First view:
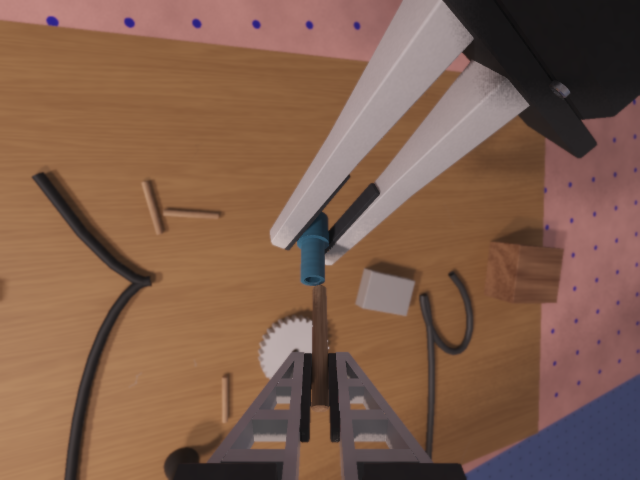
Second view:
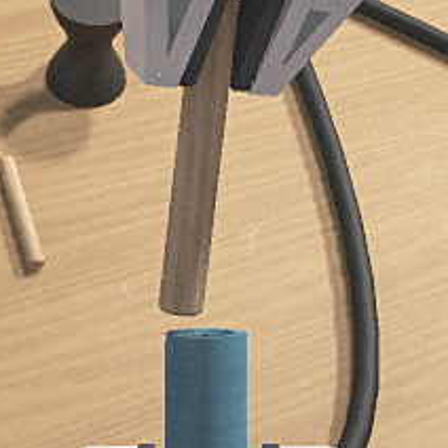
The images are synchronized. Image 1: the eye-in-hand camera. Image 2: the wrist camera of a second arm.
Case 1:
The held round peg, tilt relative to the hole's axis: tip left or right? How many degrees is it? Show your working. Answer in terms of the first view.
Tip at x=319, y=288
30 mm back along its center line: x=320, y=386
If it were straight, that would be at x=320, y=392
The difference has a component of 0.5 px left
At about 3.86 px/mm, that's 0.5 / 3.86 = 0.1 mm
Its tail end leans asin(0.1 / 30) = 0° that way
Answer: 0 deg

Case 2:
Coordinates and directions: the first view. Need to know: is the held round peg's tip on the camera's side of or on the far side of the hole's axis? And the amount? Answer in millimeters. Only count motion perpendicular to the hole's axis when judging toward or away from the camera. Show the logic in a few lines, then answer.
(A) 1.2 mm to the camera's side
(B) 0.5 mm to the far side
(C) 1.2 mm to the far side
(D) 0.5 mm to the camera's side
The first view: tip at x=319, y=288, hole at x=312, y=280
The second view: tip at x=180, y=311, hole at x=206, y=332
Let g be the gap along the axis, d the offset away from the first view's camera, and s the offset to the right in the first view
s ≈ 2.2 mm
In the first view it looks 2.4 mm out along the axis: 0.9 g + 0.44 d - 0.01 s = 2.4
In the second view it looks -2.5 mm across the axis (right is positive): -0.58 d - 0.81 s = -2.5
Solving: g = 2.1 mm, d = 1.2 mm
Answer: C

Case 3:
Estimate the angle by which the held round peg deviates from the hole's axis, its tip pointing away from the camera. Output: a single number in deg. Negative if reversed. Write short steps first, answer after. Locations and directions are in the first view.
If it were straight, the held round peg would be seen about 65° from end-on
It's seen about 55° from end-on
Its tail end leans 65 - 55 = 10° towards the camera, so its tip points away from the camera
Answer: 10
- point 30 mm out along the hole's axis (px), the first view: x=312, y=382
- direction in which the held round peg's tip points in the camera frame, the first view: [0.00, -0.73, 0.69]
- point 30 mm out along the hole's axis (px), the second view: x=207, y=25
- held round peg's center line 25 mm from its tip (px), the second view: x=210, y=53
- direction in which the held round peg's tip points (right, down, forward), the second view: [-0.12, 0.99, 0.06]
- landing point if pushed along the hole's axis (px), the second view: x=180, y=333
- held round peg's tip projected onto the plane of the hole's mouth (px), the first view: x=319, y=282

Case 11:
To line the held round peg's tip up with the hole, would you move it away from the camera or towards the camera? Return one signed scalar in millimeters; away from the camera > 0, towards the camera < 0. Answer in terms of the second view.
0.2
